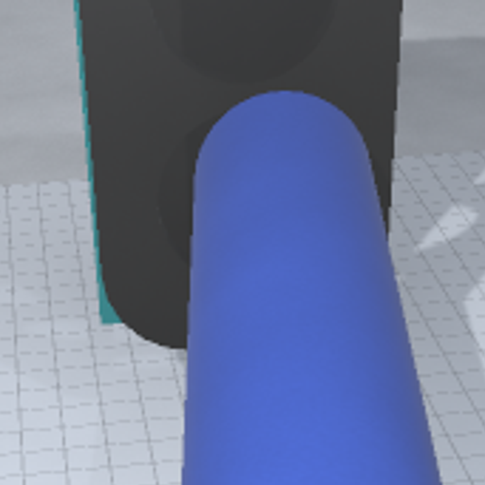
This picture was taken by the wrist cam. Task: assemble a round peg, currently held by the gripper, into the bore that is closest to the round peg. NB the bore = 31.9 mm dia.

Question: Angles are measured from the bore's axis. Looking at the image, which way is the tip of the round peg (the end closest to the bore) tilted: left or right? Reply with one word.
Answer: right
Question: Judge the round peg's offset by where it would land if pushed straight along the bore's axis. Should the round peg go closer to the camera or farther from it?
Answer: Farther
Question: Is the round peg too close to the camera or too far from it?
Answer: Too close
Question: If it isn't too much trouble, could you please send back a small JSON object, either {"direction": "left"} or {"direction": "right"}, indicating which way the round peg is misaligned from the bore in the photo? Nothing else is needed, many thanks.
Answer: {"direction": "right"}
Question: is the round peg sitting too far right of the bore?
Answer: yes
